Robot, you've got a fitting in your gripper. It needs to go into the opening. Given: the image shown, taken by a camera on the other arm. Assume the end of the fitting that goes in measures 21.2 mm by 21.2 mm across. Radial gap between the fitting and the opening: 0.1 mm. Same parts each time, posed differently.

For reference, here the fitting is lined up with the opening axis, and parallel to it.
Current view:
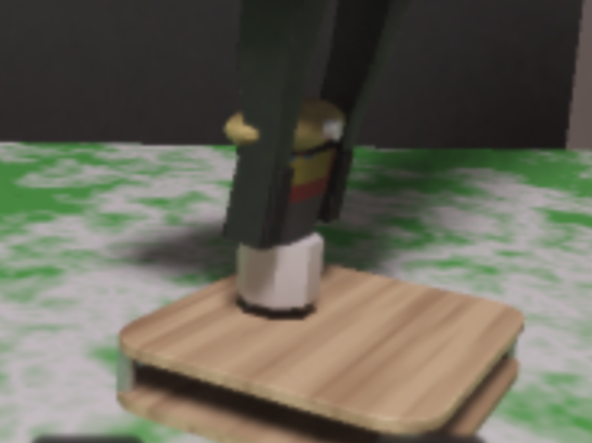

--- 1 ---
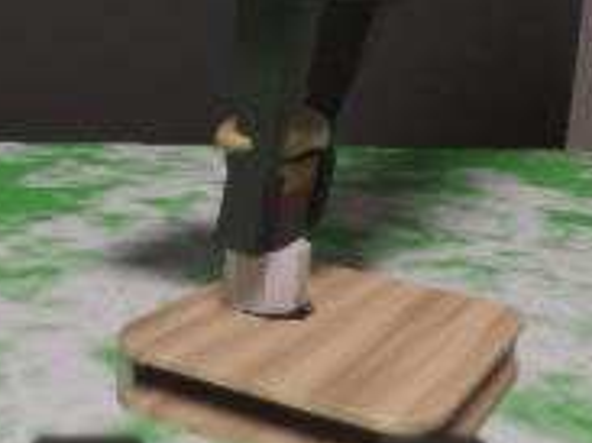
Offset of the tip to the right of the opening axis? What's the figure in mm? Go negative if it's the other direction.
-3.3
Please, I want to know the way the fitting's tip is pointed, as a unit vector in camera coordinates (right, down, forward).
[-0.06, 0.98, 0.17]

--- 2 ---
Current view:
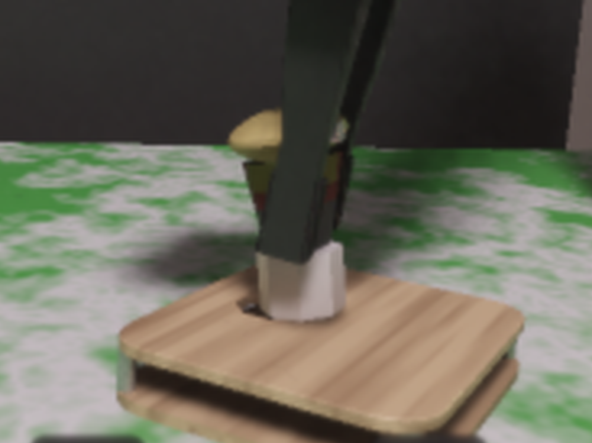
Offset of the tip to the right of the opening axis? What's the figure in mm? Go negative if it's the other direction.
7.4
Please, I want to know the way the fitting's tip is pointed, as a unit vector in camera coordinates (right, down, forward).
[0.07, 0.99, 0.09]

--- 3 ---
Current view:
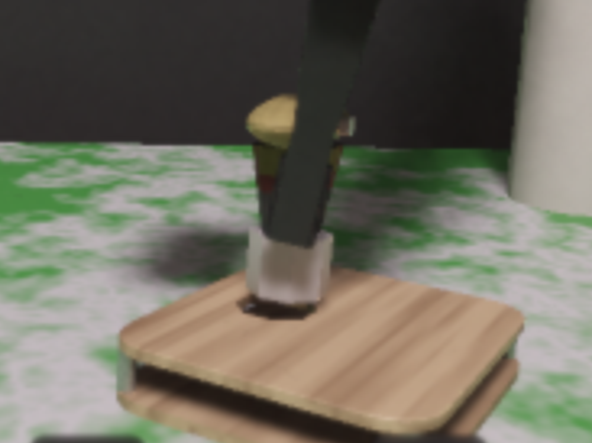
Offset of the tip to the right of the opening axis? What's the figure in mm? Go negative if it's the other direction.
2.4
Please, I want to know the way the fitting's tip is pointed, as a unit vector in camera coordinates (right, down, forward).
[-0.08, 0.99, 0.13]

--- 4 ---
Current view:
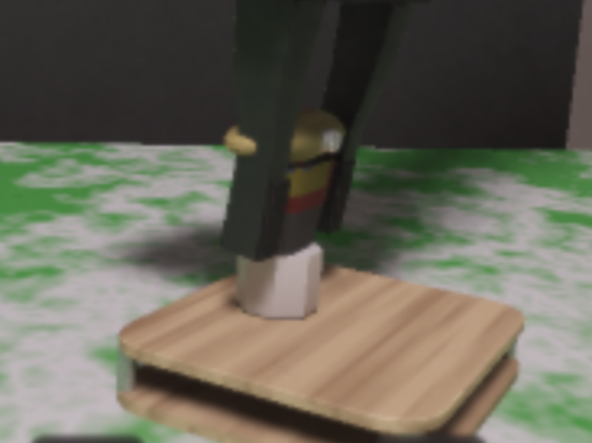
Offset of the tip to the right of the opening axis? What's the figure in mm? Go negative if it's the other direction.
0.0
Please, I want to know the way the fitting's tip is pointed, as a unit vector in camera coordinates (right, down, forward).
[-0.06, 0.98, 0.17]
